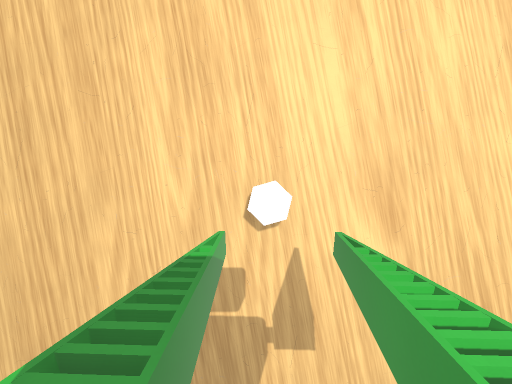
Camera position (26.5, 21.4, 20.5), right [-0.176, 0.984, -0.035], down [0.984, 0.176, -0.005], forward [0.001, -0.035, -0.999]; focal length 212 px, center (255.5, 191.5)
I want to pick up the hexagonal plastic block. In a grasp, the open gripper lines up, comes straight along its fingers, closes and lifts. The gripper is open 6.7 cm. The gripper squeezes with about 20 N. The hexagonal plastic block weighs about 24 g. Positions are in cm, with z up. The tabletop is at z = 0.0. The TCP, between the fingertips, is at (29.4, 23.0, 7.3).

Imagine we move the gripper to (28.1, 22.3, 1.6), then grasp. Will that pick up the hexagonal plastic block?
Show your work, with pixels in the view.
Open fingertips: (232, 212) and (307, 212)
Their height above the table: 1.6 cm
Way in: clear.
The fingers overlap it by 1.4 cm from their tips.
Width at the pads: 3.5 cm
Once gripped, the pads press on it about 5° from head-on.
Weight: about 24 g
Center of mass: (269, 202)
The pads can hold that.
Answer: Yes

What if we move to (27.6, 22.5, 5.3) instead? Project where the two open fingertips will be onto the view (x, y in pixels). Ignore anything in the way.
(228, 211) and (322, 211)

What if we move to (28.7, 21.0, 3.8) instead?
(211, 219) and (295, 220)

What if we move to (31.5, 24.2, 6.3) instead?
(241, 273) and (342, 274)
